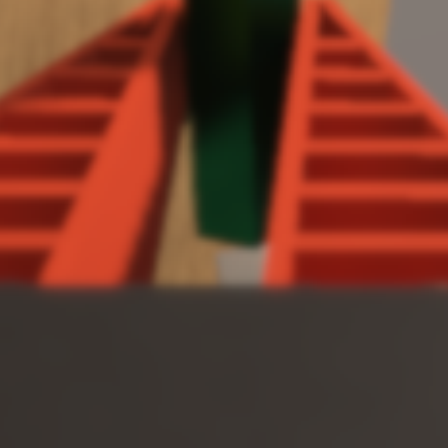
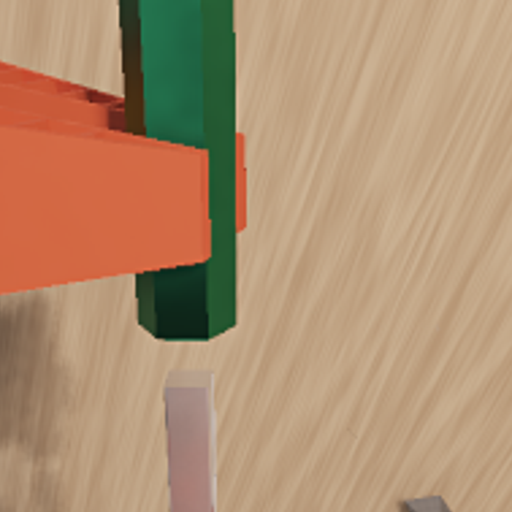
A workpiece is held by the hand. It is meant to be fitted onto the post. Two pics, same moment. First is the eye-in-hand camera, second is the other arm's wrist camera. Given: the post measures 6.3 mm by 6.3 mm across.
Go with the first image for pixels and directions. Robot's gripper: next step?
It's lined up and straight, so slide it straight on.

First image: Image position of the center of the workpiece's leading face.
(246, 212)

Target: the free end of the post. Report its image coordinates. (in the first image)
(247, 267)

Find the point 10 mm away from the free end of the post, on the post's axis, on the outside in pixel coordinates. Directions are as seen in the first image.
(245, 194)

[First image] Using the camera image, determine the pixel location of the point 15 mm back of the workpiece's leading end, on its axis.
(242, 95)

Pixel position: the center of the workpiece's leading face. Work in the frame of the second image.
(187, 326)

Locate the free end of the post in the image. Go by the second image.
(189, 378)

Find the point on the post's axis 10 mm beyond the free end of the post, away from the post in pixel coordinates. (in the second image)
(186, 309)

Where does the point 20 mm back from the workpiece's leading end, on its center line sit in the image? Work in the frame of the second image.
(182, 174)

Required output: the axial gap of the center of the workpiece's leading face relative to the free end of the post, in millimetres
7.6

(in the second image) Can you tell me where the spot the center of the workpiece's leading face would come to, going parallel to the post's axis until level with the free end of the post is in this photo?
(189, 378)

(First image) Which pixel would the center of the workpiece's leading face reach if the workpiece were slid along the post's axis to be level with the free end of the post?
(247, 267)
